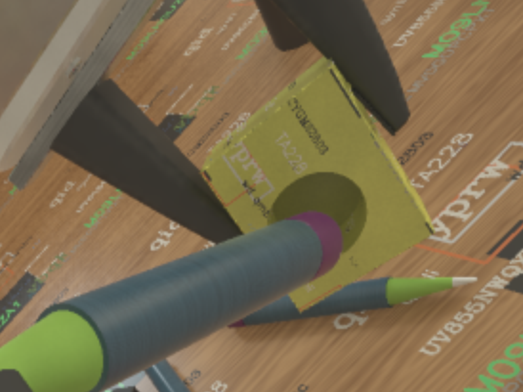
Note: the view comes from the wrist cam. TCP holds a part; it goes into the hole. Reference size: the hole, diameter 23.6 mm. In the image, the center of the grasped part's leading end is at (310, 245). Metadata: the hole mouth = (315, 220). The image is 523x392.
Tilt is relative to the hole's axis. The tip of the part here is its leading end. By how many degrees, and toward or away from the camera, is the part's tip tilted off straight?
11 degrees, away from the camera.
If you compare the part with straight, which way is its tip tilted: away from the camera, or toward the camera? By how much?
Away from the camera, 11 degrees
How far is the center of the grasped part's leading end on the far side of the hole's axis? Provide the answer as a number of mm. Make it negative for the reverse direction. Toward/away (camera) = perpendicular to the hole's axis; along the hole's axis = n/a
+4.3
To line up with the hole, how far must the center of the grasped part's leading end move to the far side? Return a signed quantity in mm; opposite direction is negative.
-4.3
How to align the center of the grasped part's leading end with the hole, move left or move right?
Right
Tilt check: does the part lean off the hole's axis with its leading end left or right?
Right
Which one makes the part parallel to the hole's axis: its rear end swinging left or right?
Right
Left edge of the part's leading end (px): (282, 247)
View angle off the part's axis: 24 degrees
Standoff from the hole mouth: 6.0 mm
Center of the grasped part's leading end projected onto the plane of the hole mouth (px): (310, 237)
